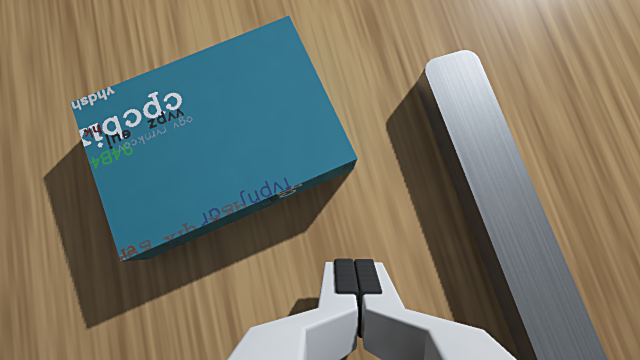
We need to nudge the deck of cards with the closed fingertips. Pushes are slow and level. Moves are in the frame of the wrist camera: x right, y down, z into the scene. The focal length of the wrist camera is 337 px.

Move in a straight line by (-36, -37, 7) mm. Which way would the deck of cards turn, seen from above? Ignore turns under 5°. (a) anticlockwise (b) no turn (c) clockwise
b
